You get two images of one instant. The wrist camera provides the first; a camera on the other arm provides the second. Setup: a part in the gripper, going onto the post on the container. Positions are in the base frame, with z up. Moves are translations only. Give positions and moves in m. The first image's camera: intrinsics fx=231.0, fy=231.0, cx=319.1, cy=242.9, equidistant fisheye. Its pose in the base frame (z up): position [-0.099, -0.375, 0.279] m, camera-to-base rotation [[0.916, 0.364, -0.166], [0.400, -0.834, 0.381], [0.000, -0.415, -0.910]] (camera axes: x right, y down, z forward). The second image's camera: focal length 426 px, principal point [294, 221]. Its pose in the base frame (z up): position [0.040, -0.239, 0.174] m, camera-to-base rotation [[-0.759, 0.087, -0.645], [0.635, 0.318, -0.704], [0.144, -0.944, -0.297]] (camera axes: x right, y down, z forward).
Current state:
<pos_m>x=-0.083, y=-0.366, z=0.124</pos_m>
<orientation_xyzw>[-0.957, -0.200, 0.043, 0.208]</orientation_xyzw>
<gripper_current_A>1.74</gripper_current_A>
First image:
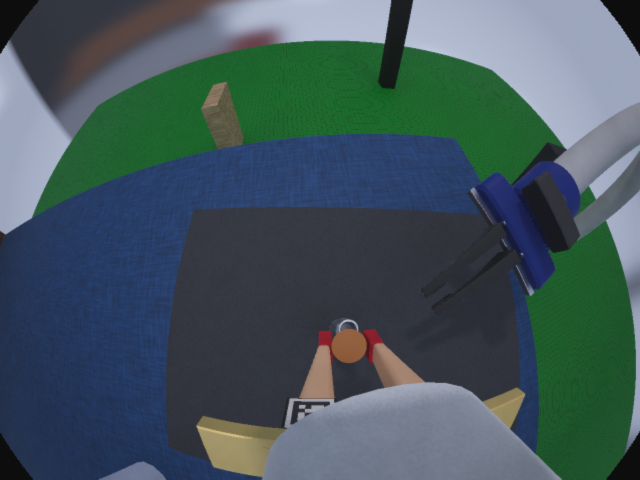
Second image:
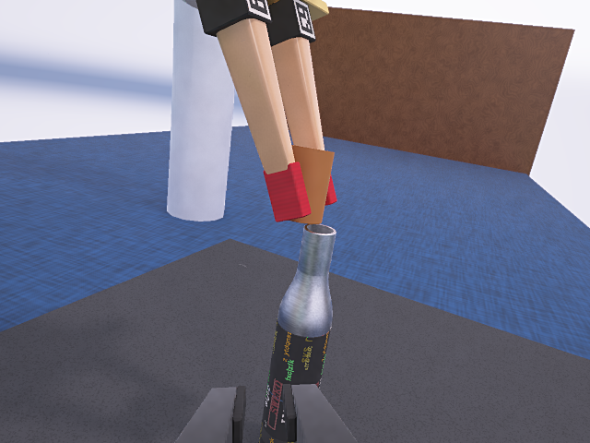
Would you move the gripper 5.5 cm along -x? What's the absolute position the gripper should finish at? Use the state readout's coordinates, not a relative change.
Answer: x=-0.138, y=-0.366, z=0.124
